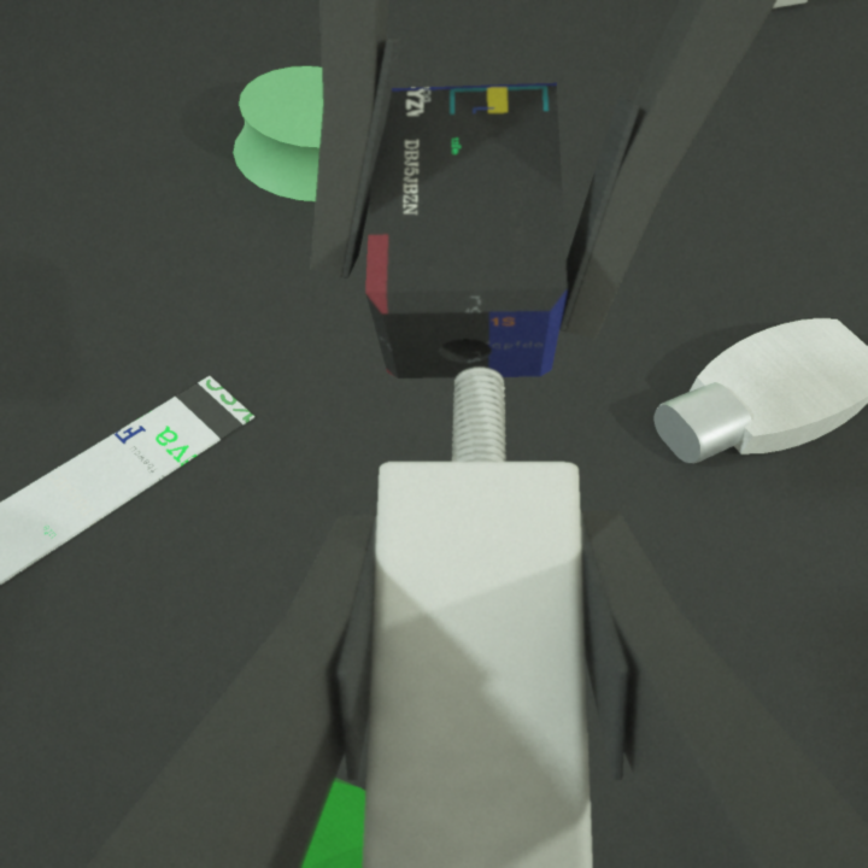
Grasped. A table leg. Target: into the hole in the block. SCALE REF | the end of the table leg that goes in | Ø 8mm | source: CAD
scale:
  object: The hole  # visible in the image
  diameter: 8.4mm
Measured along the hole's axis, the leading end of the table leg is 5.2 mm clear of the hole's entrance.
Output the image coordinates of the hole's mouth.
[465, 350]
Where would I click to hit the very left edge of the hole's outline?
[439, 351]
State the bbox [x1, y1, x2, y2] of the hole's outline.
[439, 339, 491, 362]
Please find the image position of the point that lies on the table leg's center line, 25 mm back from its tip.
[478, 522]
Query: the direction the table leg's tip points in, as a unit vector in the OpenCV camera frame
[0.04, -0.82, 0.57]
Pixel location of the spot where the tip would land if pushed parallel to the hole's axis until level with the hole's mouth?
[478, 352]
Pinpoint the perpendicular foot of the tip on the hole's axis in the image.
[465, 381]
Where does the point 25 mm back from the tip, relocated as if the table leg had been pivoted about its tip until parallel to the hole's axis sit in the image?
[480, 538]
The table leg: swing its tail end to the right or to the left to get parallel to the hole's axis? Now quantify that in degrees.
1° right
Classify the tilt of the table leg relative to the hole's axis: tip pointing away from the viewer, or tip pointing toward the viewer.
Away
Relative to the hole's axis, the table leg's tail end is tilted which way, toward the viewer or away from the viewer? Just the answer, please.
Toward
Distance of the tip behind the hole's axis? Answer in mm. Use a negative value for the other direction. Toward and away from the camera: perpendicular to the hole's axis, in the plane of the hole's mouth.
1
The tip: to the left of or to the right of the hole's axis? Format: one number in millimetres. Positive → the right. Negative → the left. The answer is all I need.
2
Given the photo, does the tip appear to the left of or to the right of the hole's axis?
Right
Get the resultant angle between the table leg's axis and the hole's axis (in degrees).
15
